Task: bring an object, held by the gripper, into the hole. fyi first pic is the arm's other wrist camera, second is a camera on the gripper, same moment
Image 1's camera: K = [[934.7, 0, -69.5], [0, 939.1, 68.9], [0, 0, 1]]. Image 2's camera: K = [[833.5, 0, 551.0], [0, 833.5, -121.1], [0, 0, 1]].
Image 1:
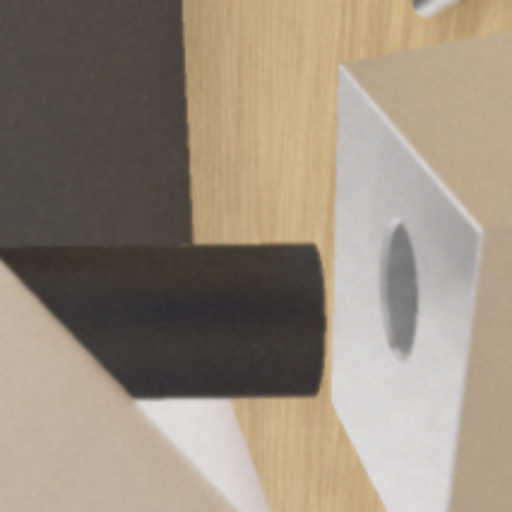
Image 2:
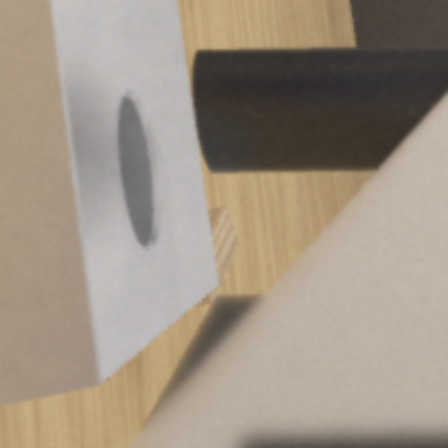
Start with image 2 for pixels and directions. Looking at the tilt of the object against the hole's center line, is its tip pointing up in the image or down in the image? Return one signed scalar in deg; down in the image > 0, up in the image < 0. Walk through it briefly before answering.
Tip at (206, 112)
30 mm back along its center line: (385, 109)
If it were straight, that would be at (380, 76)
The difference has a component of 34.0 px down in the image
At about 6.07 px/mm, that's 34.0 / 6.07 = 5.6 mm
Its tail end leans asin(5.6 / 30) = 11° that way, so its tip points up in the image
Answer: -11
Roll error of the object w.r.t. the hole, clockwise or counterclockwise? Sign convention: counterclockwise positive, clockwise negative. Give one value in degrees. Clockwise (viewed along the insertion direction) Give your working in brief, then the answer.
Across its tip, its midline runs from (196, 52) to (216, 169)
Matched to the hole, that would run from (209, 43) to (204, 183)
So it's rolled about 26° counterclockwise
Answer: 26
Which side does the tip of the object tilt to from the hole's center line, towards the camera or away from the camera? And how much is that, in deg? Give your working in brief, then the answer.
If it were straight, the object would be seen about 65° from end-on
It's seen about 68° from end-on
Its tail end leans 68 - 65 = 3° away from the camera, so its tip points towards the camera
Answer: Towards, 3 degrees
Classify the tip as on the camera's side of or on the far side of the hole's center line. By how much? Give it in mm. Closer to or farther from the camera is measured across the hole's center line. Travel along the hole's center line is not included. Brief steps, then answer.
Image 2: tip at (206, 112), hole at (139, 169)
Image 1: tip at (313, 320), hole at (397, 291)
Let g be the gap along the axis, d the offset away from image 2's camera, and s the offset downward in image 2
s ≈ -6.8 mm
In image 2 it looks 10.7 mm out along the axis: 0.88 g + 0.48 d + 0.01 s = 10.7
In image 1 it looks 1.9 mm across the axis (down is positive): -0.79 d - 0.61 s = 1.9
Solving: g = 10.7 mm, d = 2.8 mm
Answer: Far side, 2.8 mm
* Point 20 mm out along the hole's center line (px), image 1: (258, 316)
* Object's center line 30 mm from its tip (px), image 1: (114, 323)
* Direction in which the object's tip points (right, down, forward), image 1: [1.00, -0.01, 0.01]
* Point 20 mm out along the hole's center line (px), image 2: (259, 144)
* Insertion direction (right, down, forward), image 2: [-0.98, 0.21, 0.00]
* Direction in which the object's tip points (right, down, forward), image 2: [-1.00, 0.01, -0.01]
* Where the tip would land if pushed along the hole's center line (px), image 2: (144, 125)
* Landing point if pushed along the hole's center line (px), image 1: (385, 307)
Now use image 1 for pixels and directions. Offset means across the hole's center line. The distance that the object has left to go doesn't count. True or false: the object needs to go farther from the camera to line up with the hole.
False
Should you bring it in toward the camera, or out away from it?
In toward the camera
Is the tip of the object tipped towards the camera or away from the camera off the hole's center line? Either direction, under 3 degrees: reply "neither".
Away
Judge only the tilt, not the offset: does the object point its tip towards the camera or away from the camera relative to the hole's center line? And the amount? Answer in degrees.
Away, 7 degrees
